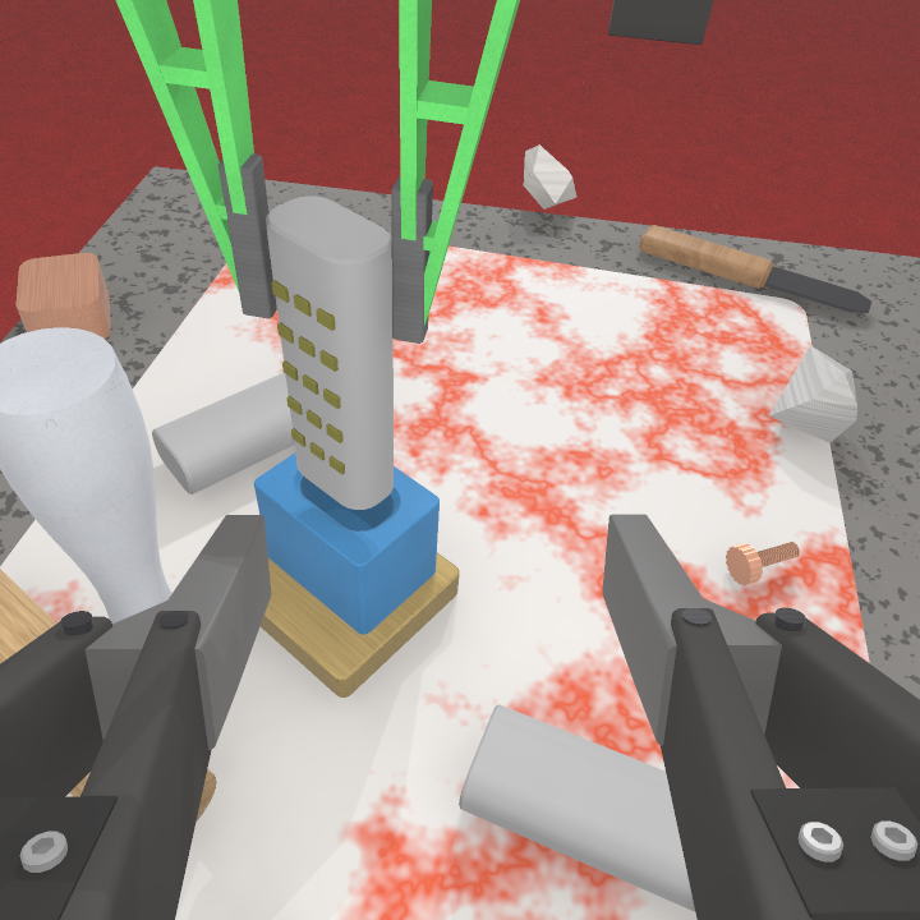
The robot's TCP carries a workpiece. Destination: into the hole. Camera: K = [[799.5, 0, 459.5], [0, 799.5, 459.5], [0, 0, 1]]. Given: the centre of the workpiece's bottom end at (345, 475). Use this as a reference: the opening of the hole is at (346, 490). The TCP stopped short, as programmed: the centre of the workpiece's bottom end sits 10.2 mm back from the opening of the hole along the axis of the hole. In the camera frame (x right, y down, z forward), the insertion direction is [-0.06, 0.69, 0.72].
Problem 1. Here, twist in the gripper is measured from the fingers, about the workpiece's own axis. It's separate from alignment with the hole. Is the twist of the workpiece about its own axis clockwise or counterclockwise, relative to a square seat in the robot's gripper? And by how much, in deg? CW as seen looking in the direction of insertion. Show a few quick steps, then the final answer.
Across its lower end, its midline runs from (324, 490) to (365, 460)
Square in the fingers, that would run from (337, 495) to (353, 455)
So it's rolled about 30° clockwise
Final answer: 30° clockwise
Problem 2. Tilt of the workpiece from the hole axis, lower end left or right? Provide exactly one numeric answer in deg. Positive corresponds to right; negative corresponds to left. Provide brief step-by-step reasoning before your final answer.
Lower end at (345, 475)
50 mm back along its center line: (336, 339)
If it were straight, that would be at (335, 339)
The difference has a component of 0.2 px right
At about 4.04 px/mm, that's 0.2 / 4.04 = 0.0 mm
Its top leans asin(0.0 / 50) = 0° that way
Final answer: 0
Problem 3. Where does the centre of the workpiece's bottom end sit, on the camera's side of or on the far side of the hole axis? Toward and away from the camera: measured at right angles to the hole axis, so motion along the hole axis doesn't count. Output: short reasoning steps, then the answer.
Lower end at (345, 475), hole at (346, 490)
Gap along the axis ≈ 10.2 mm
Pushed straight in, it lands at (346, 497)
Its miss has a component of 7.2 px towards the camera
Scale that way ≈ 2.45 px/mm
Offset = 7.2 / 2.45 = 2.9 mm
Final answer: camera's side
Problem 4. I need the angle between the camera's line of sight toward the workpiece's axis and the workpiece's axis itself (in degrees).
43
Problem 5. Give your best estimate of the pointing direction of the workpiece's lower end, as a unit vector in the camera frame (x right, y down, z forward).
[-0.06, 0.69, 0.72]
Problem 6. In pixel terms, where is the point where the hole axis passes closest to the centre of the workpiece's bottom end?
(345, 468)
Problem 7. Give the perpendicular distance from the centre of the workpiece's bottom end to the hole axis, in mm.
2.9
